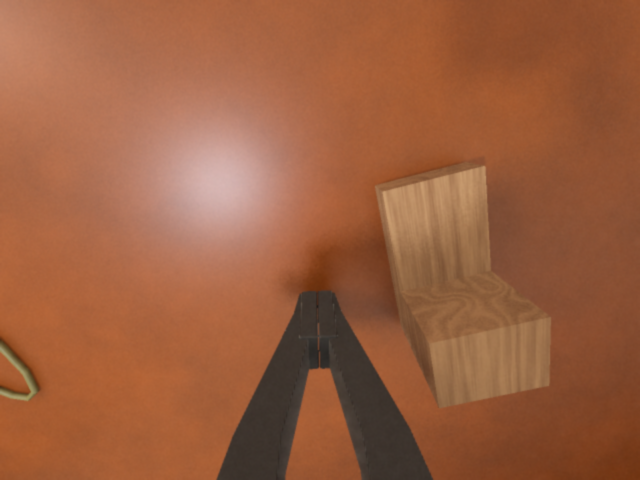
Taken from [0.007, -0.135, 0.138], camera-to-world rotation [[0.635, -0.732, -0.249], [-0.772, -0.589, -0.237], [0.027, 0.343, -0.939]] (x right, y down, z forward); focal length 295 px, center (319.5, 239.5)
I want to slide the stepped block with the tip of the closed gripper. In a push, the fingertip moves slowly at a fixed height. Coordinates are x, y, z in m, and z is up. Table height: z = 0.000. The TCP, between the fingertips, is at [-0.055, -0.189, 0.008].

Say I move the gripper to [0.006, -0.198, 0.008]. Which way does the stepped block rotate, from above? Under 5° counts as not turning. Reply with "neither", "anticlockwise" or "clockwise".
clockwise

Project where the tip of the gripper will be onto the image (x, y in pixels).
[415, 226]

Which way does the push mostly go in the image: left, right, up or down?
right

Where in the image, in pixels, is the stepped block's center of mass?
[450, 292]

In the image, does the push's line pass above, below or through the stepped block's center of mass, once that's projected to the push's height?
Above it
